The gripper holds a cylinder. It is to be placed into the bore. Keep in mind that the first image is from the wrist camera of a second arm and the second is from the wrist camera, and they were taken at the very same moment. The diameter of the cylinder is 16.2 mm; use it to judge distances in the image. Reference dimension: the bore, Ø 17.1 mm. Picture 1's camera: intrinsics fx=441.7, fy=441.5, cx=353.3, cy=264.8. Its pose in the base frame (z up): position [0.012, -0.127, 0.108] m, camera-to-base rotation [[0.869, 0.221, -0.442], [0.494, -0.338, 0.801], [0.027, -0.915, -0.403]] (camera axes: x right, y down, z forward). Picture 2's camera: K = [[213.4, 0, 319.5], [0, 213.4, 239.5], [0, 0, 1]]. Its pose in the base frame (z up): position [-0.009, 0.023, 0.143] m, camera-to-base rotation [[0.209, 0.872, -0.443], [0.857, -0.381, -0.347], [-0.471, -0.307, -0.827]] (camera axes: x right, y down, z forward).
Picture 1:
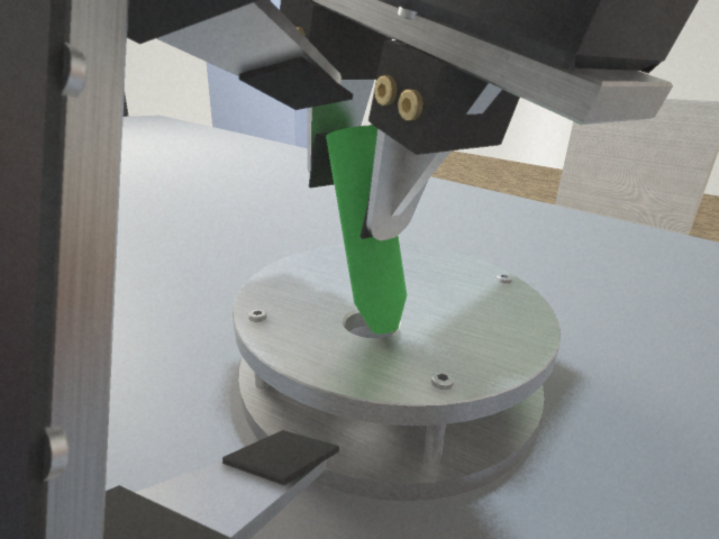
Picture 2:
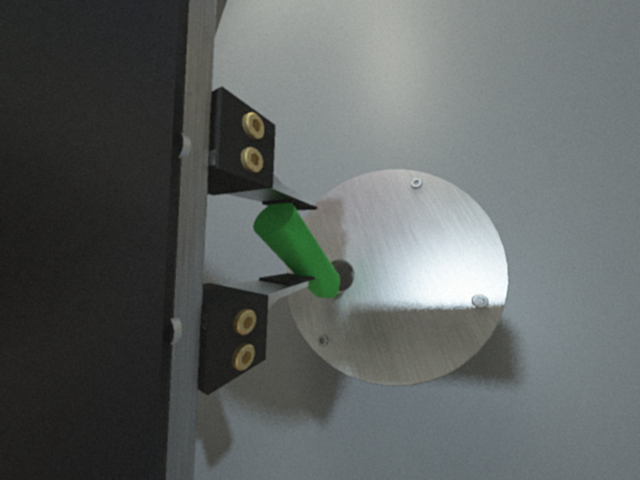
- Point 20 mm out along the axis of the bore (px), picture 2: (321, 268)
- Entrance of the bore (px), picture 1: (371, 322)
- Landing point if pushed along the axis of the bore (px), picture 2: (333, 291)
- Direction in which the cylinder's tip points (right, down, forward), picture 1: [0.16, 0.98, 0.13]
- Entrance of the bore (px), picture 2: (338, 275)
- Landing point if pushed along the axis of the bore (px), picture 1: (384, 336)
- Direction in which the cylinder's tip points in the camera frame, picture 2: [0.38, 0.61, 0.70]
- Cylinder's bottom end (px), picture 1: (385, 329)
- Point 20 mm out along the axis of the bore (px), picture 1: (374, 265)
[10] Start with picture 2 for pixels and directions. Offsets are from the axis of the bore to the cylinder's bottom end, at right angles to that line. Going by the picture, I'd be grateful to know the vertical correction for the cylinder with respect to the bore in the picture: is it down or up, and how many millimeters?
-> Up, 9.1 mm
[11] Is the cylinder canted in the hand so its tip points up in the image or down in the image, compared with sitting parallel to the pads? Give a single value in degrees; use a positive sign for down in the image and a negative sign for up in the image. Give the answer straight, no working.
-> 35
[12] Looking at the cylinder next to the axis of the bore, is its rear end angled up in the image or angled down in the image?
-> Up
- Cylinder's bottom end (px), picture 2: (331, 291)
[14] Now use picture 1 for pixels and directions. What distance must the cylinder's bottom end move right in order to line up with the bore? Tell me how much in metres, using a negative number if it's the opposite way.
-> -0.0045
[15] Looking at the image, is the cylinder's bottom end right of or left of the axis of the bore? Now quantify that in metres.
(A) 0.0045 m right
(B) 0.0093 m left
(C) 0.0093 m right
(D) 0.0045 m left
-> A
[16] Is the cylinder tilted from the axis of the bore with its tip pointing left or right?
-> Right
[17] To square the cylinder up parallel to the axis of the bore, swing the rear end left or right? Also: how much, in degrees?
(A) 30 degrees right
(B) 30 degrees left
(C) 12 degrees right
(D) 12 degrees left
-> C
